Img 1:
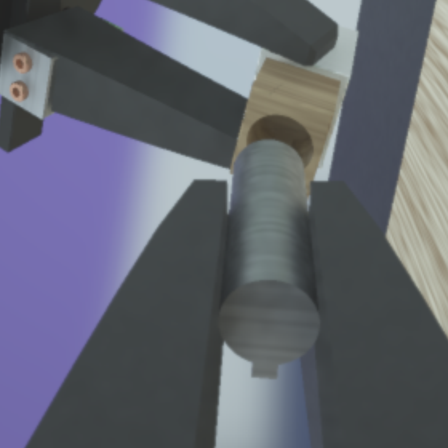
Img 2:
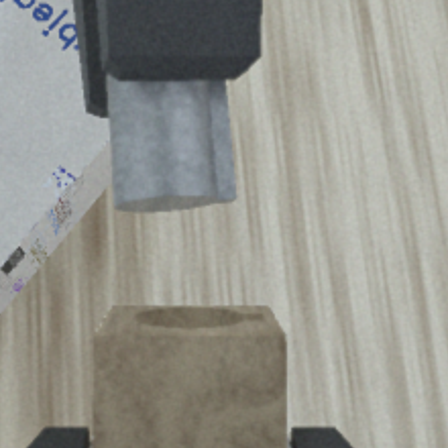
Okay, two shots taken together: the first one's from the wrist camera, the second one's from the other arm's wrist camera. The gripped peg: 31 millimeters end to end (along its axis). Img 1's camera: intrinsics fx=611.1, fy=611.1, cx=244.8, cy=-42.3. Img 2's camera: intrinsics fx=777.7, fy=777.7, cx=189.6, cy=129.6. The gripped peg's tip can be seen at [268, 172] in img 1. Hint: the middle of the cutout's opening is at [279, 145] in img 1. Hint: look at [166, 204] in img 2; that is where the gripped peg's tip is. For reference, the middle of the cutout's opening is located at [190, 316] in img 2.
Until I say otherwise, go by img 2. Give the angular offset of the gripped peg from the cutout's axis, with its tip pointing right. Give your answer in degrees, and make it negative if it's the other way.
4
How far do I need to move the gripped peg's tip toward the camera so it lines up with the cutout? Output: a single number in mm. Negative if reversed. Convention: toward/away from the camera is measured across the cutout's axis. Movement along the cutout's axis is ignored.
0
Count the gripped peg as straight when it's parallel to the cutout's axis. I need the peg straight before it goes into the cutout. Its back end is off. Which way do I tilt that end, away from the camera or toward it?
Toward the camera.
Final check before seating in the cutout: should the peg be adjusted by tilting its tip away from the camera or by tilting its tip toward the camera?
It should be adjusted by tilting its tip 11° away from the camera.
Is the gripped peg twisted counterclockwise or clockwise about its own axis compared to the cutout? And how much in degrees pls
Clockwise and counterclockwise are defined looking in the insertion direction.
10° counterclockwise
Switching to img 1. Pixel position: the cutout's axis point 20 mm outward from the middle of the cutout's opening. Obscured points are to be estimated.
[255, 215]
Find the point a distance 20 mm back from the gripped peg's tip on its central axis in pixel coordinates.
[268, 257]
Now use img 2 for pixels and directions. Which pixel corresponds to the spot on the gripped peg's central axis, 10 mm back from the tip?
[160, 116]
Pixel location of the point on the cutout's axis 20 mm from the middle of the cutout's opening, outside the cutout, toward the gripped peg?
[190, 134]
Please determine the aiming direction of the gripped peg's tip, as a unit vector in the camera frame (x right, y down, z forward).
[0.08, 0.97, -0.24]
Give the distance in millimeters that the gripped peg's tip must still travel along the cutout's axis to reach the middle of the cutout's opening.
12 mm
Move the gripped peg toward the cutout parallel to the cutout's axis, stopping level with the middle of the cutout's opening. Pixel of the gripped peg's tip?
[166, 317]
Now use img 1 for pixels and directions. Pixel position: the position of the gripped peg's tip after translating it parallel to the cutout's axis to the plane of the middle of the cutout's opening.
[281, 133]
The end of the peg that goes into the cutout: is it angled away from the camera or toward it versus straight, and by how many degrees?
Away from the camera, 5°
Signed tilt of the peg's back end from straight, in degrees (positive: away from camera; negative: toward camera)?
-5°
